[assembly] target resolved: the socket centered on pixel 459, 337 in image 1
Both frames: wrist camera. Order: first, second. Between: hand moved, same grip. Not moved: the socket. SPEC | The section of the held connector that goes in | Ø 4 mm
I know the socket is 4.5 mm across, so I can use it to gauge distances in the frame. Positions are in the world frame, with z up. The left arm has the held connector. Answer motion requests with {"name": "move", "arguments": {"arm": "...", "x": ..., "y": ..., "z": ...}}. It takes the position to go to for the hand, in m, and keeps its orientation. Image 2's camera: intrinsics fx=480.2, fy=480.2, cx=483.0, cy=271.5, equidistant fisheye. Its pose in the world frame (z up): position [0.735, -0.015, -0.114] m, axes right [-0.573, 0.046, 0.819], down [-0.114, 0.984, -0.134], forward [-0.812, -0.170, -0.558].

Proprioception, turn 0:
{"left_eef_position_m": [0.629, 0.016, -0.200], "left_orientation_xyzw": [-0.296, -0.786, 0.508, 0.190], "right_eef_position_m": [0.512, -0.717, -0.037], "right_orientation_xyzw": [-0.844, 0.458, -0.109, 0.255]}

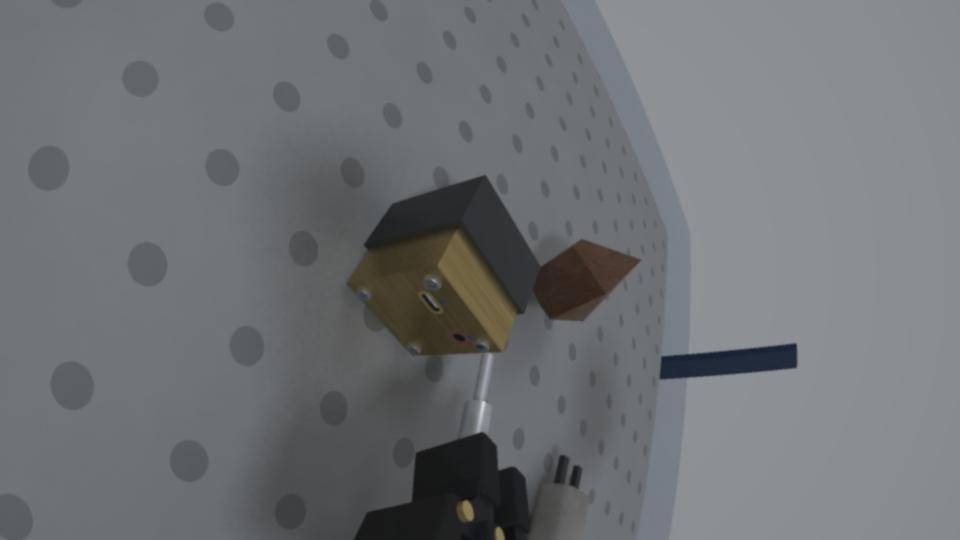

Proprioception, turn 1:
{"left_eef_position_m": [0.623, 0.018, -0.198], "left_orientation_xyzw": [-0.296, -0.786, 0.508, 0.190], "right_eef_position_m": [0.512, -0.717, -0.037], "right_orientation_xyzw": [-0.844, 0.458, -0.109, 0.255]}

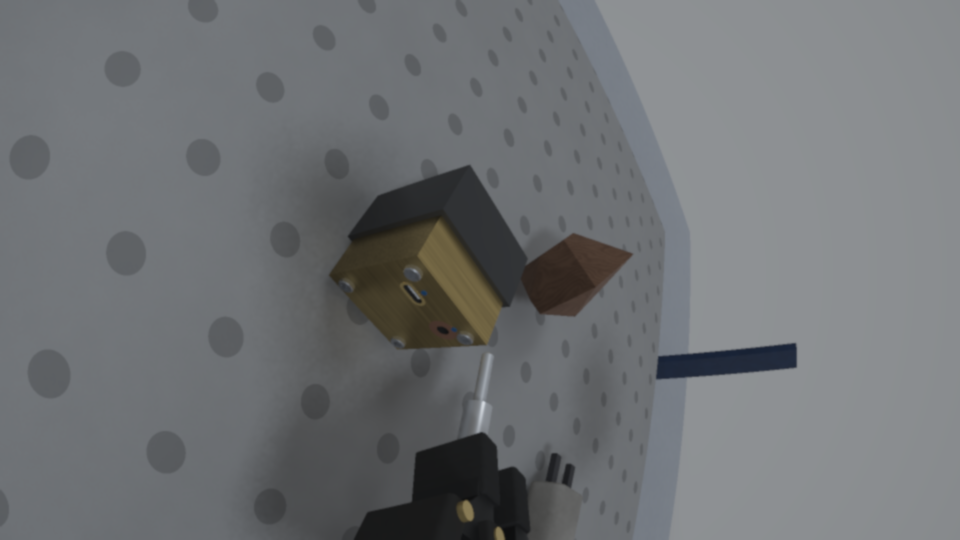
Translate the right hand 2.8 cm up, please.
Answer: {"name": "move", "arguments": {"arm": "right", "x": 0.512, "y": -0.717, "z": -0.009}}

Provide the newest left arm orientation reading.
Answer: [-0.296, -0.786, 0.508, 0.190]

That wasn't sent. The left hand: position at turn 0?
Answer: [0.629, 0.016, -0.200]
